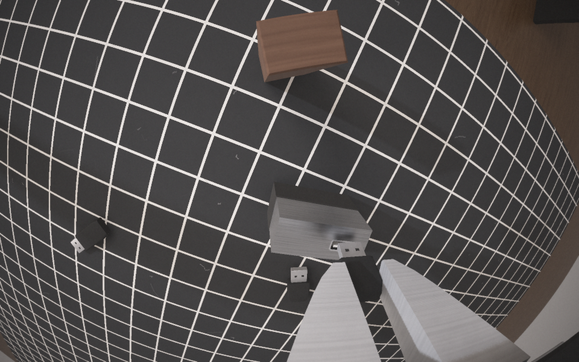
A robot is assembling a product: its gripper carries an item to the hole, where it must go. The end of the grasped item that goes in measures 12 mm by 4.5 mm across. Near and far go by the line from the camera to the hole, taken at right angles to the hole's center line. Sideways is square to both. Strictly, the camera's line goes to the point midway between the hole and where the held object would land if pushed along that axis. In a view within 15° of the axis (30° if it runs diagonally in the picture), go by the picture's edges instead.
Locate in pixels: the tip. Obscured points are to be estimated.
(348, 245)

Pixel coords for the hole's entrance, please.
(342, 246)

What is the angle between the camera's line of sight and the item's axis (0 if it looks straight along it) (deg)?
46

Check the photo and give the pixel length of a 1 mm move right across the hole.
1.9

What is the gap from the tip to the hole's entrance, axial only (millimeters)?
3.9

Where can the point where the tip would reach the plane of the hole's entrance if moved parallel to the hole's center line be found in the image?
(346, 241)

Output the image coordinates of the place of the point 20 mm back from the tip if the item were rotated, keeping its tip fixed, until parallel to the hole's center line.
(361, 269)

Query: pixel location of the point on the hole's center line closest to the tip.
(344, 250)

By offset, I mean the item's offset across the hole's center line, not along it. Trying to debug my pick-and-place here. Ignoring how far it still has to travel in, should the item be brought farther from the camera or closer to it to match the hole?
Farther

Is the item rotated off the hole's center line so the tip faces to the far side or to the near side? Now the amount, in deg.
7 deg to the near side

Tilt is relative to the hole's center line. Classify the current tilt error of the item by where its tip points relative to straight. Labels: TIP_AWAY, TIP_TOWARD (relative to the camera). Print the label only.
TIP_TOWARD

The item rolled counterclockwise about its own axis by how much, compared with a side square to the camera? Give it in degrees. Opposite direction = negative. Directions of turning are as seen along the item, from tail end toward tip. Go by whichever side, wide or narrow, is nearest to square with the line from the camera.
-24

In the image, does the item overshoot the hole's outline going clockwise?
No.

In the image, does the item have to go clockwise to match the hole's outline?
Yes.

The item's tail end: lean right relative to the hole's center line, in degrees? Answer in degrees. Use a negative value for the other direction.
-6

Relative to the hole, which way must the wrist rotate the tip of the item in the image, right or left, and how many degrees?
Left, 6 degrees
